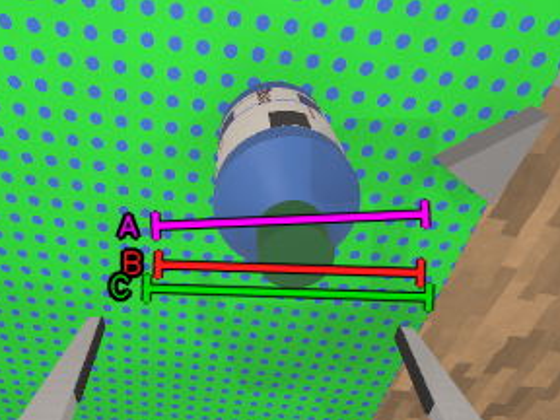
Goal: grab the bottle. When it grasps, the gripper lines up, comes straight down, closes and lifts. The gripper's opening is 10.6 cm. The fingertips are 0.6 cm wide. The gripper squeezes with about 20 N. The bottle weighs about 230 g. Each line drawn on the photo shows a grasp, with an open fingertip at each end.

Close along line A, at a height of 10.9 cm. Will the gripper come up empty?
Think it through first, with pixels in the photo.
Open fingertips: (155, 225) and (425, 214)
Way in: clear.
The fingers overlap it by 2.0 cm from their tips.
Width at the pads: 2.7 cm
Once gripped, the pads press on it about 15° from head-on.
Weight: about 230 g
Center of mass: (279, 173), 0.5 cm horizontally from the middle of where it's gripped
The pads can hold that.
Answer: No
